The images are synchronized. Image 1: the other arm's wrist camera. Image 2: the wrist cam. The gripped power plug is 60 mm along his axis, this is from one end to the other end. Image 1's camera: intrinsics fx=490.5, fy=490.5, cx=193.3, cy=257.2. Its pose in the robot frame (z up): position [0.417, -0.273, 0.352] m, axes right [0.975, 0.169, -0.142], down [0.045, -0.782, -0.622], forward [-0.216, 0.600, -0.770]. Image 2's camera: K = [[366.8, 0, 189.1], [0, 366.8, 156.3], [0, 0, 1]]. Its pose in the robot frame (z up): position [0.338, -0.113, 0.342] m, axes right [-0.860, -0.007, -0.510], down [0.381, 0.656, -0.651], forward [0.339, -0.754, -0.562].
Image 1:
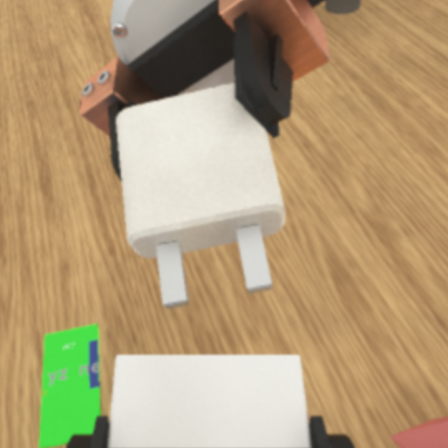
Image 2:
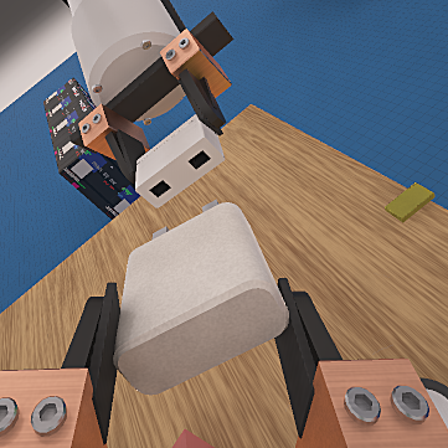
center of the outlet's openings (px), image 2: (179, 174)
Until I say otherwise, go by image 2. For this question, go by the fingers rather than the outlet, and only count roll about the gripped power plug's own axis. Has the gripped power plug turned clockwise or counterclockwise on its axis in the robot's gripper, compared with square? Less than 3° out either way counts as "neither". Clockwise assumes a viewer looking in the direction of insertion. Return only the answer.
counterclockwise
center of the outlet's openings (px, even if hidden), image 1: (207, 368)
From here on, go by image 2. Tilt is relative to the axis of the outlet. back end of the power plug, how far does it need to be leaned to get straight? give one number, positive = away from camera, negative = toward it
+14°
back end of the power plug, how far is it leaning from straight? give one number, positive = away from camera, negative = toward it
-14°
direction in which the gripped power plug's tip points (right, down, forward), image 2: [-0.07, -0.32, 0.95]
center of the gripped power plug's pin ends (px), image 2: (186, 220)
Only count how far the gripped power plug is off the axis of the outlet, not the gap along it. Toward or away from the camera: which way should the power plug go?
Toward the camera
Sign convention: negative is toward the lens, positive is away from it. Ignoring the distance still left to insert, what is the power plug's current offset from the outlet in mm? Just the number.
6.7
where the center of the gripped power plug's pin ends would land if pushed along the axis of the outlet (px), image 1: (220, 377)
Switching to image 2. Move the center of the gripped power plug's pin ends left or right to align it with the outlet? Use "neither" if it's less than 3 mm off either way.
neither
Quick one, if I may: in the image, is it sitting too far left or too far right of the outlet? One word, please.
right
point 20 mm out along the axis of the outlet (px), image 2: (182, 204)
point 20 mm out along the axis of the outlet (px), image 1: (206, 290)
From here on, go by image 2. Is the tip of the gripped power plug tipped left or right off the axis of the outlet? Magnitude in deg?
0°
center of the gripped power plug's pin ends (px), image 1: (217, 298)
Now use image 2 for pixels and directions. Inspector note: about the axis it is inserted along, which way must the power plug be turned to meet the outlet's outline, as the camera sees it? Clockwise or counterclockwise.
counterclockwise
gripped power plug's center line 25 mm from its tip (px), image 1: (204, 212)
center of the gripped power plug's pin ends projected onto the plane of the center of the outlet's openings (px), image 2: (182, 187)
